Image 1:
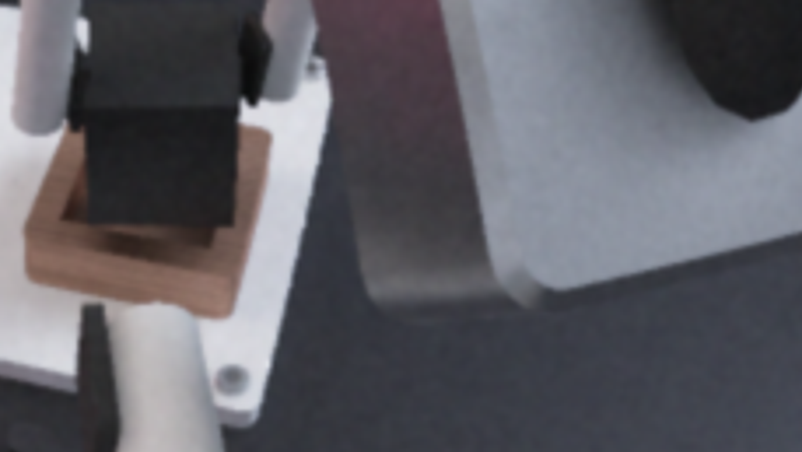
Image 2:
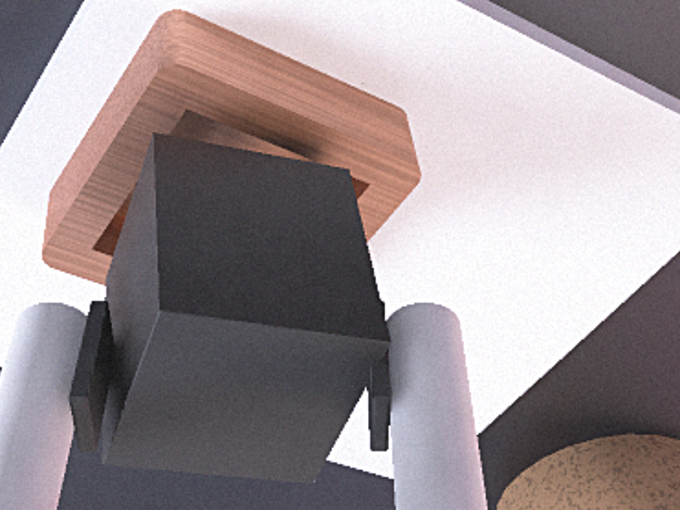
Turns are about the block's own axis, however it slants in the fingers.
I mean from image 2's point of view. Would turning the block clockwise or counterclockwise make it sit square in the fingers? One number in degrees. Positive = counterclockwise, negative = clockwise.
19
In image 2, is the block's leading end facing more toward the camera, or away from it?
away
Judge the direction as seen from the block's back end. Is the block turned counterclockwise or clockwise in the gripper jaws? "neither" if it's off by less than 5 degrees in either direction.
clockwise
